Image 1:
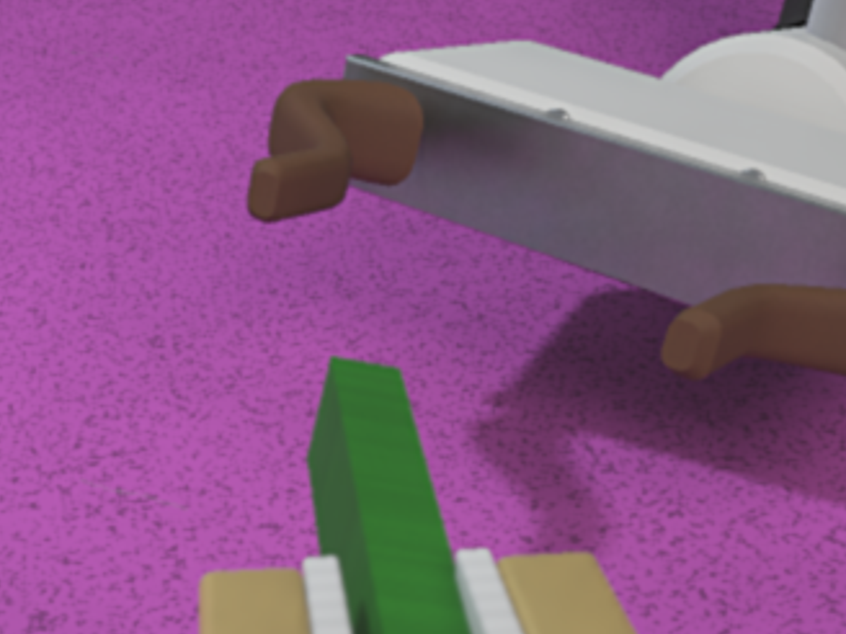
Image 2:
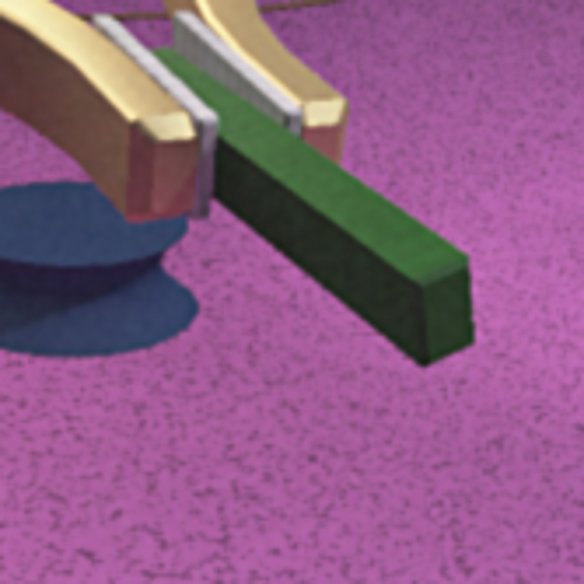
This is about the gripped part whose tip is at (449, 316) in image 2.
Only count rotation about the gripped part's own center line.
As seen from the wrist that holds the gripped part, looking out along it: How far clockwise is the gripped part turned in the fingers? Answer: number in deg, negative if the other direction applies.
14
